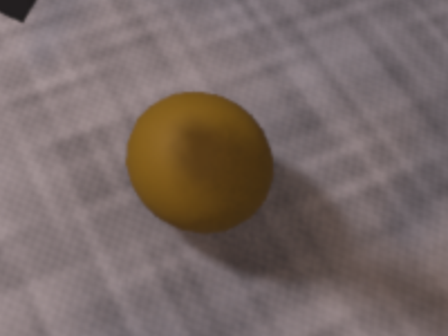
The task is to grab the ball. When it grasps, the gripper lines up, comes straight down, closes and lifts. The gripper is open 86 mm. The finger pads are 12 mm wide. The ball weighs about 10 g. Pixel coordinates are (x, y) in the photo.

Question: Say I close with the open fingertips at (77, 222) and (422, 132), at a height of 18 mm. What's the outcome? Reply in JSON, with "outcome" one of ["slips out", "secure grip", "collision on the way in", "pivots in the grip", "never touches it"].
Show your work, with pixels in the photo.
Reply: Way in: clear.
The fingers overlap it by 14 mm from their tips.
Width at the pads: 30 mm
Once gripped, the pads press on it about 15° from head-on.
Weight: about 10 g
Center of mass: (197, 161), 7 mm horizontally from the middle of where it's gripped
The pads can hold that.
Answer: {"outcome": "secure grip"}
